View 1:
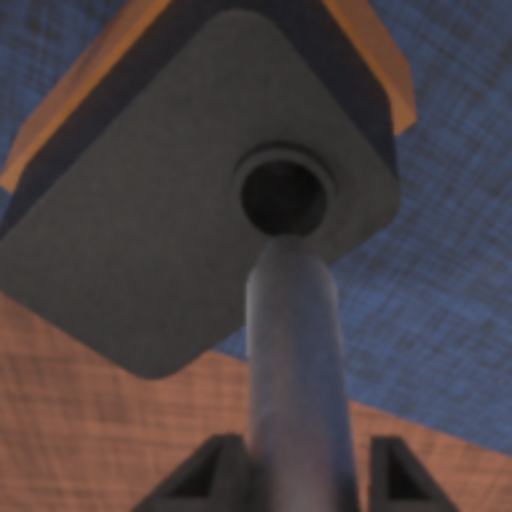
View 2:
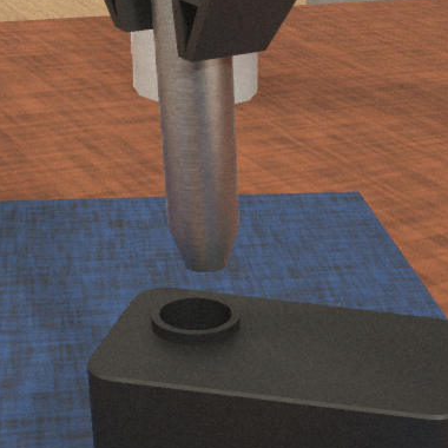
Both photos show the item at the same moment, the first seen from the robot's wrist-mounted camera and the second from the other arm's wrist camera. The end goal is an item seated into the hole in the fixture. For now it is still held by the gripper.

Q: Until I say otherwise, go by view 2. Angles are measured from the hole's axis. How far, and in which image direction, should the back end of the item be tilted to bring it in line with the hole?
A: 2° to the right

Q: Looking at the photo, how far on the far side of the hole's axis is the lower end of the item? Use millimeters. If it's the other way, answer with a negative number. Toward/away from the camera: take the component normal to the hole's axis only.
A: 2.6

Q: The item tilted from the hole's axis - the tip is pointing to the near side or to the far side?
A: near side

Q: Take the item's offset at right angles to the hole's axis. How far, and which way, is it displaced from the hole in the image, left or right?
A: 2.2 mm right

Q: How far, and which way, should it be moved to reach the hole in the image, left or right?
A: 2.2 mm left
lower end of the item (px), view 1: [289, 256]
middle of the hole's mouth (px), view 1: [284, 201]
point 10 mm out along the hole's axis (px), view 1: [282, 241]
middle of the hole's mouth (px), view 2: [195, 313]
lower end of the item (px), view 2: [206, 264]
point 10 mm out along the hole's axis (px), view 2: [194, 267]
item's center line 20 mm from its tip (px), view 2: [200, 163]
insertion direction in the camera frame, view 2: [-0.08, 0.85, 0.51]
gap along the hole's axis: 9.4 mm
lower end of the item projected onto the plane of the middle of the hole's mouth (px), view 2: [206, 307]
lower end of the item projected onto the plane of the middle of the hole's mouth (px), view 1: [291, 220]
